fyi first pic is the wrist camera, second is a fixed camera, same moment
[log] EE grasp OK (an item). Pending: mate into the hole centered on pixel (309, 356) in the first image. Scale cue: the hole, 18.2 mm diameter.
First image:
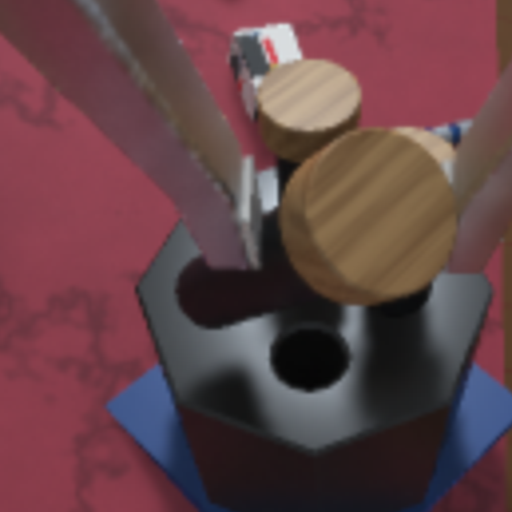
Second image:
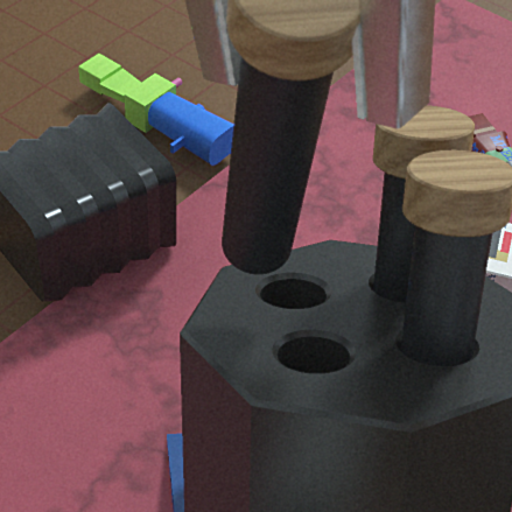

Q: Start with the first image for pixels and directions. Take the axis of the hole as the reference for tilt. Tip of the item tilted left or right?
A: Left
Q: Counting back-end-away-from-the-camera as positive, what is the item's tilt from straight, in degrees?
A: -28.9 degrees
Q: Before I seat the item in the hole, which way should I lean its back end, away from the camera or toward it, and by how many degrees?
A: Away from the camera, by 28.9 degrees.
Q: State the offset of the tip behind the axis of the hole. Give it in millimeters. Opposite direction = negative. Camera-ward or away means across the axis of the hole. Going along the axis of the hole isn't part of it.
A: 9
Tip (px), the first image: [212, 292]
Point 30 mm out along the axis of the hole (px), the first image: [307, 289]
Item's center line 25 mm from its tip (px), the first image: [245, 276]
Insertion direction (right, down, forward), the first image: [-0.03, 0.50, 0.87]
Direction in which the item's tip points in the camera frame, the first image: [-0.42, 0.06, 0.90]
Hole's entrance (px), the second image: [313, 351]
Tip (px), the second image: [256, 243]
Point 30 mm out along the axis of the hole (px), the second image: [320, 240]
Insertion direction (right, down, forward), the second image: [0.00, 0.81, 0.58]
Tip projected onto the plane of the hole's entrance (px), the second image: [255, 313]
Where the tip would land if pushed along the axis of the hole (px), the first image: [221, 336]
